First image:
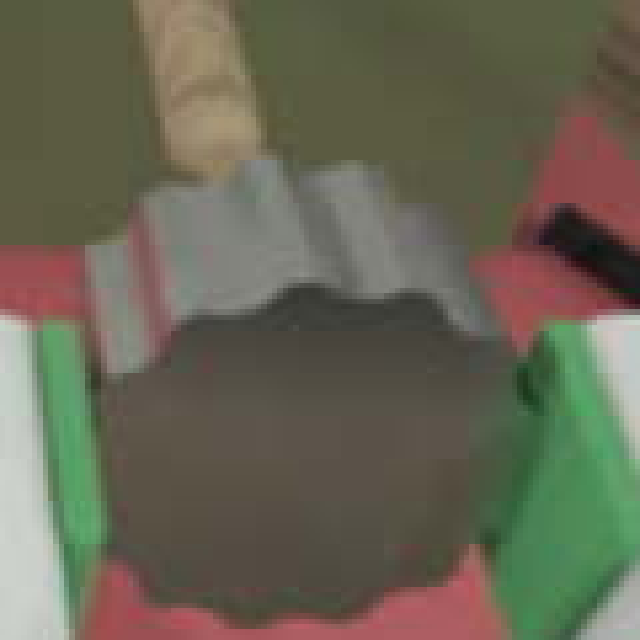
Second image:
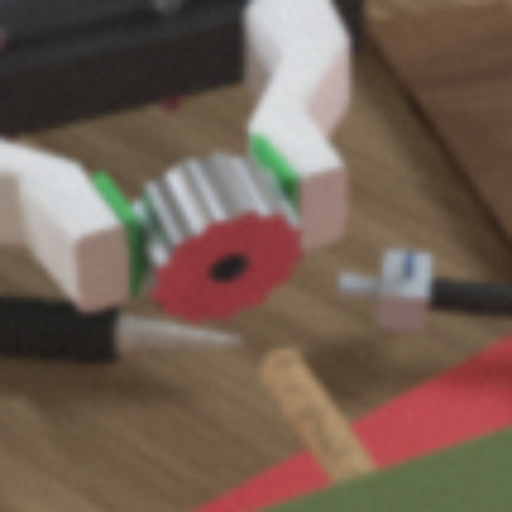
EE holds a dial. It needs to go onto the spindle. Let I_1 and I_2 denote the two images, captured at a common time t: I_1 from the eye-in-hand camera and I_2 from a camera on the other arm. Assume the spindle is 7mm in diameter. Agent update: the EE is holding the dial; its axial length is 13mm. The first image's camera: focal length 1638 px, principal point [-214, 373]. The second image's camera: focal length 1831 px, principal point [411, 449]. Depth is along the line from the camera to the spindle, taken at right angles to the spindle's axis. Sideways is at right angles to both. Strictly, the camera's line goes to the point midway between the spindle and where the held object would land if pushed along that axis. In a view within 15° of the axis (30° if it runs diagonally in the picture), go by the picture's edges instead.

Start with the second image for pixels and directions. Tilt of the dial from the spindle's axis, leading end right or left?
left
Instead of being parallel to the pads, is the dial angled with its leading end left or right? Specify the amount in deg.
left, 3°
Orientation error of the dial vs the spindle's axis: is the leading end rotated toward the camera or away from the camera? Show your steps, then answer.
Leading end at [229, 268]
10 mm back along its center line: [207, 224]
If it were straight, that would be at [204, 232]
The difference has a component of 6.1 px toward the camera
At about 4.28 px/mm, that's 6.1 / 4.28 = 1.4 mm
Its rear end leans asin(1.4 / 10) = 8° that way, so its leading end points away from the camera
Answer: away
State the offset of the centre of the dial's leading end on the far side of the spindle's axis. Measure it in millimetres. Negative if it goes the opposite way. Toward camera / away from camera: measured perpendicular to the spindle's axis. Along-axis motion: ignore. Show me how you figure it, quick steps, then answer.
The second image: leading end at [229, 268], spindle at [275, 359]
The first image: leading end at [260, 335], spindle at [219, 159]
Let g be the gap along the axis, d the offset away from the second image's camera, and s the offset to the right in the second image
s ≈ 2.2 mm
In the second image it looks 16.7 mm out along the axis: 0.76 g - 0.65 d = 16.7
In the first image it looks 11.6 mm out along the axis: 0.68 g + 0.5 d - 0.54 s = 11.6
Solving: g = 20.3 mm, d = -2.0 mm
Answer: -2.0
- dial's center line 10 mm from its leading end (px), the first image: [289, 435]
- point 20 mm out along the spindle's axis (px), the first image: [268, 360]
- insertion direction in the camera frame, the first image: [0.01, -0.75, 0.66]
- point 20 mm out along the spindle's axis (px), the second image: [223, 283]
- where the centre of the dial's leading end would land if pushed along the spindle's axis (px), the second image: [282, 345]
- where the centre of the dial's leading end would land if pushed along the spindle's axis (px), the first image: [211, 131]
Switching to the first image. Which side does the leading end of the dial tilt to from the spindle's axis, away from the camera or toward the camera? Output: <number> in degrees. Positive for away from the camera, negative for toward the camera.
10
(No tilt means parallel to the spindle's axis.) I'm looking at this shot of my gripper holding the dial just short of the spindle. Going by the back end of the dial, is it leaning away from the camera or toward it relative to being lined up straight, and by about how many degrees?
Toward the camera, 10°
